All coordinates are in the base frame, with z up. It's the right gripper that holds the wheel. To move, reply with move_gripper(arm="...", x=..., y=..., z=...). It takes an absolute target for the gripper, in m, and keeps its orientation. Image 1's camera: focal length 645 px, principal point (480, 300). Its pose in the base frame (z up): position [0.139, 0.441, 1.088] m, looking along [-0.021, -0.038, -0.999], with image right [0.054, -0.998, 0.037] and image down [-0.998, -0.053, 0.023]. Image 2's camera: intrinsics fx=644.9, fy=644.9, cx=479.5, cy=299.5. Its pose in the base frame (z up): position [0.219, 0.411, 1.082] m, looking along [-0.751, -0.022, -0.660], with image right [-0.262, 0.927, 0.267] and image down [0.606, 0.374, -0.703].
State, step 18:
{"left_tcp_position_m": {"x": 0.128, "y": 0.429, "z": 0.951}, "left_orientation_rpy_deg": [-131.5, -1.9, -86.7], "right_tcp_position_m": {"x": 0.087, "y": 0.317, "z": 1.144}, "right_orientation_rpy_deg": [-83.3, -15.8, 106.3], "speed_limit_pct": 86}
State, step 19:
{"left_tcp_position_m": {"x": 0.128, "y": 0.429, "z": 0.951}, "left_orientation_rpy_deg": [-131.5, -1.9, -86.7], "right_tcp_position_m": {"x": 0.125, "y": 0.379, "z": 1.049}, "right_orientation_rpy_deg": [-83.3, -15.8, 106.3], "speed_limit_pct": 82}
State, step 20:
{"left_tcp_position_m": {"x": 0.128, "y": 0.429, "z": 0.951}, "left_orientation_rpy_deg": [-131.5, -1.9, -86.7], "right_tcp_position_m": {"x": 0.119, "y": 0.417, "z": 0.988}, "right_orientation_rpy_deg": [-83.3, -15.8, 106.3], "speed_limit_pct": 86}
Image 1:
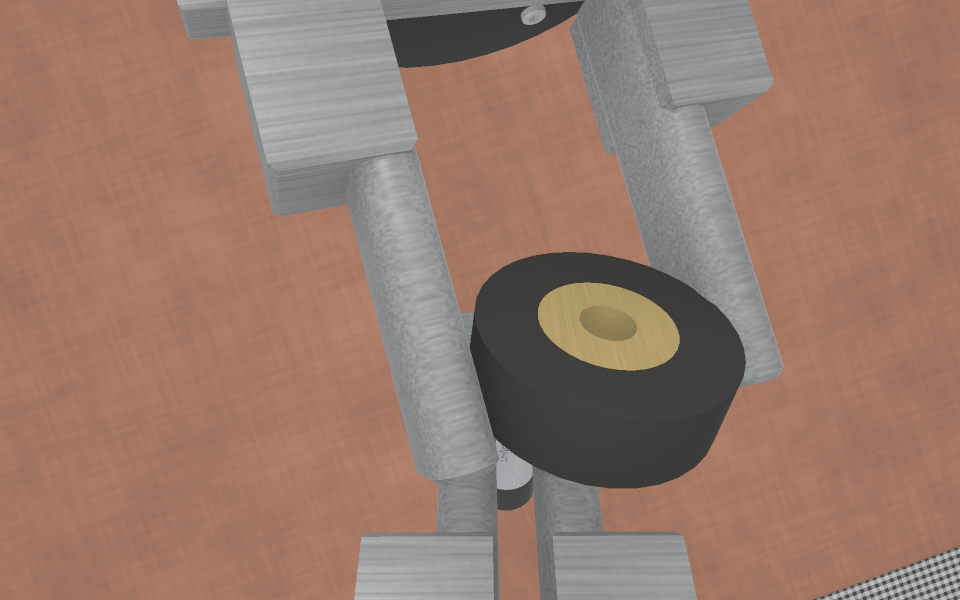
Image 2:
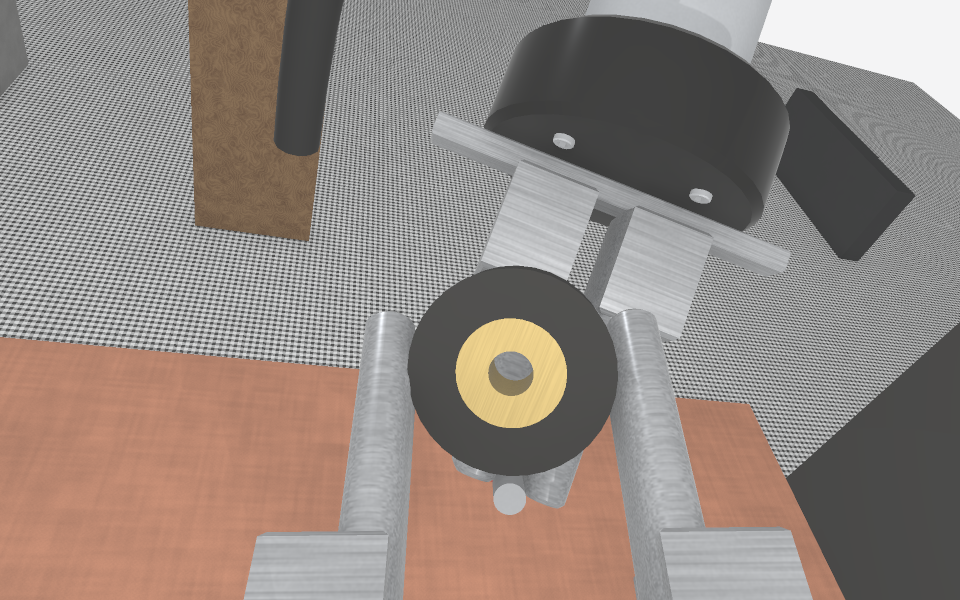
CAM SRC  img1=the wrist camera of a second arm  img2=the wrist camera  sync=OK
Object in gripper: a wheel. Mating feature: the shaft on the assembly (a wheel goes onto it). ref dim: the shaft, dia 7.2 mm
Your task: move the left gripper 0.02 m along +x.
move_gripper(arm="left", x=0.148, y=0.429, z=0.951)
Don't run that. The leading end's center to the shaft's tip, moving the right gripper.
move_gripper(arm="right", x=0.133, y=0.428, z=0.961)
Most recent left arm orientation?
[-131.5, -1.9, -86.7]
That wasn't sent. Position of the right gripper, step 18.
{"x": 0.087, "y": 0.317, "z": 1.144}
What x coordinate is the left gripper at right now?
0.128 m
